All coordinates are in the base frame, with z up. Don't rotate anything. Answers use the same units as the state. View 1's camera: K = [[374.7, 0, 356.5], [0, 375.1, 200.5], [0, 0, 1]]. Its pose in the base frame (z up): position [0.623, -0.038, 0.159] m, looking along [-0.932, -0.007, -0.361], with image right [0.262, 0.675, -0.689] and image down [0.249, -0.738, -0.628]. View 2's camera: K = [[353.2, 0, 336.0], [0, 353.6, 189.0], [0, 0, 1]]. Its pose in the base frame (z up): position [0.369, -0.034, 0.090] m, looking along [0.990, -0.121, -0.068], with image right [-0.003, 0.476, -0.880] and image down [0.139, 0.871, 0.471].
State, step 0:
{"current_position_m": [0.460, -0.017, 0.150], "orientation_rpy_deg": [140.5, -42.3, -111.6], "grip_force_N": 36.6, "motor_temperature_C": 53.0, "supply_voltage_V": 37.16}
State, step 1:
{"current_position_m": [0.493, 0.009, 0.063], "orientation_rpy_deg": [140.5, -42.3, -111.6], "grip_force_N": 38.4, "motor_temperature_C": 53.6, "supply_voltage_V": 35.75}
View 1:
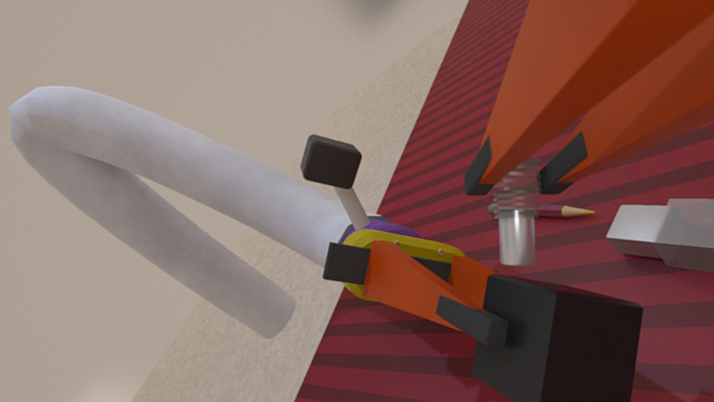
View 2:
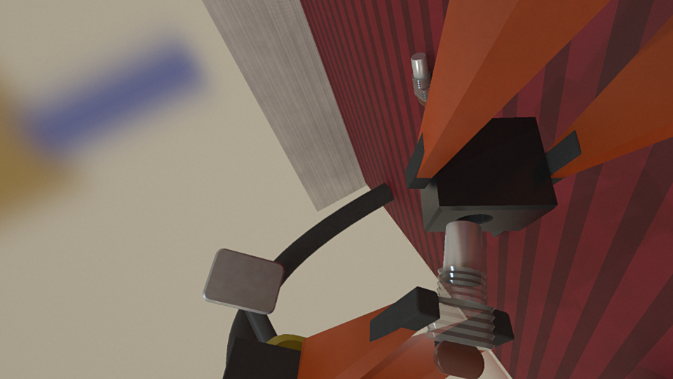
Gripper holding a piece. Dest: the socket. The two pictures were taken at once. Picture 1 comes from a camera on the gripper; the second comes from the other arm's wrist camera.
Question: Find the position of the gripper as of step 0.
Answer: [0.460, -0.017, 0.150]
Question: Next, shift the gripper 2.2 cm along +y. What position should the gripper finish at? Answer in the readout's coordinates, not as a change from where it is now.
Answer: [0.493, 0.031, 0.063]
